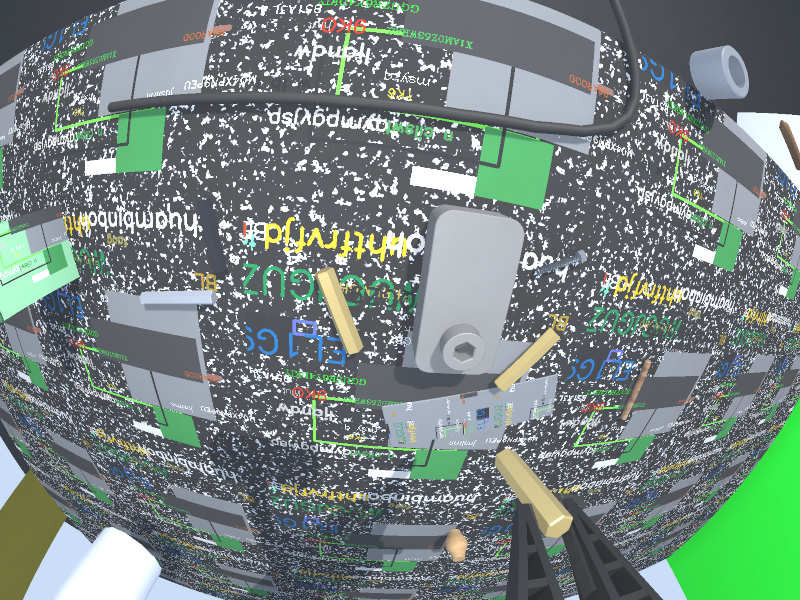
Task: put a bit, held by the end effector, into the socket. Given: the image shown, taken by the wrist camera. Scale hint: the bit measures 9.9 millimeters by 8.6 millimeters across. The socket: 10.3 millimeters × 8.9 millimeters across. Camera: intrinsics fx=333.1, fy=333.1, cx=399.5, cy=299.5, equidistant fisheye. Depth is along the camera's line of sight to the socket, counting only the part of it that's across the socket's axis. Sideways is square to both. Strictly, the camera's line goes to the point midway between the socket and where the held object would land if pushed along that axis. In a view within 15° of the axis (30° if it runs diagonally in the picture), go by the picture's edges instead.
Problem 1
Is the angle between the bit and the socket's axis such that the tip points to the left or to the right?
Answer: Left
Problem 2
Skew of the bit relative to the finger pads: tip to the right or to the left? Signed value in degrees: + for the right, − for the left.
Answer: -8
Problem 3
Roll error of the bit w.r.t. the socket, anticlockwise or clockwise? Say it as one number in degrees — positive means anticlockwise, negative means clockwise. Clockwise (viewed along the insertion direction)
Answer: 4
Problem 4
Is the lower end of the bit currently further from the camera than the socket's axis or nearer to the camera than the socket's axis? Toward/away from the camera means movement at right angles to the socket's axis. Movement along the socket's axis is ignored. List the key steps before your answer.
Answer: Tip at [504, 457], socket at [464, 352]
Gap along the axis ≈ 40.2 mm
Pushed straight in, it lands at [481, 396]
Its miss has a component of 47.0 px further from the camera
Scale that way ≈ 1.66 px/mm
Offset = 47.0 / 1.66 = 28.3 mm
Final answer: Further
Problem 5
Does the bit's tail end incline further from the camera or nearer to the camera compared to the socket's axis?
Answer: Nearer
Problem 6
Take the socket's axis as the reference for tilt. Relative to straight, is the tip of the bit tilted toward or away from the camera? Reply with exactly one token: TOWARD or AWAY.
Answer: AWAY
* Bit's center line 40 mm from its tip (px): [552, 518]
